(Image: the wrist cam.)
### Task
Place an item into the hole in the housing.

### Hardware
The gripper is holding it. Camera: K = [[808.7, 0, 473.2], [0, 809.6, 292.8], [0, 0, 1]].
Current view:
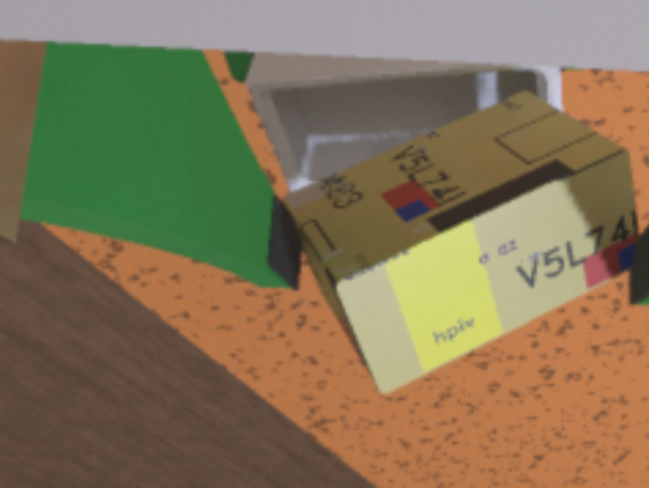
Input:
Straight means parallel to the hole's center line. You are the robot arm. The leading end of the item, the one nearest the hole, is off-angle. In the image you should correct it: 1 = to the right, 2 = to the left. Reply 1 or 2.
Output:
1

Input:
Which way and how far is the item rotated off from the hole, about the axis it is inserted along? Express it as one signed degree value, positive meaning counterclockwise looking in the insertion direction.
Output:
+3°

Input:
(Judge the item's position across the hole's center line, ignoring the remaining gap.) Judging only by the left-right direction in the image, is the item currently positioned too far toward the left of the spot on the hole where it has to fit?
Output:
No

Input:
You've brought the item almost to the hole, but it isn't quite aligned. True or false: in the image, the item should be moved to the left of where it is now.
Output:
True

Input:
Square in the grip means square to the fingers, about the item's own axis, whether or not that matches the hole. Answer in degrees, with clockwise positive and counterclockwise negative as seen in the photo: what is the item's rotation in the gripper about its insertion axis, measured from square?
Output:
-17°

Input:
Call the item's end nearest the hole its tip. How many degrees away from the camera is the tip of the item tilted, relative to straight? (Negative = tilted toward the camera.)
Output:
24°

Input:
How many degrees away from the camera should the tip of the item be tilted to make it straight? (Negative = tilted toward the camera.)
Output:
-24°
